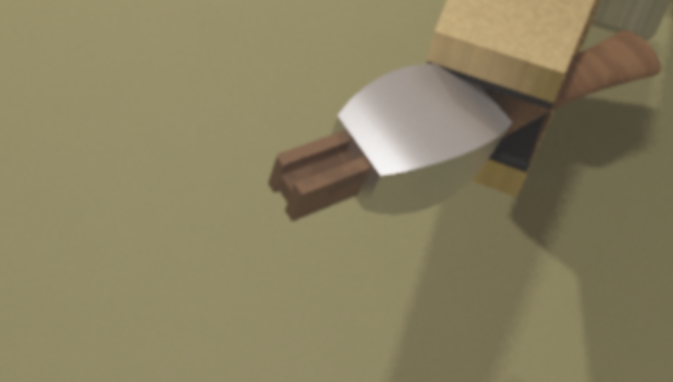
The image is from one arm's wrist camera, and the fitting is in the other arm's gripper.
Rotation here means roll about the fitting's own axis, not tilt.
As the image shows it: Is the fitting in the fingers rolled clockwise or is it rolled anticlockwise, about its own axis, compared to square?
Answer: Clockwise

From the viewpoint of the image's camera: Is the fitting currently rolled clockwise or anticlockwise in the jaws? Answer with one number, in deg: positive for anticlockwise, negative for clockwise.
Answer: -11

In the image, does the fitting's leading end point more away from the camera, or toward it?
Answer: Toward
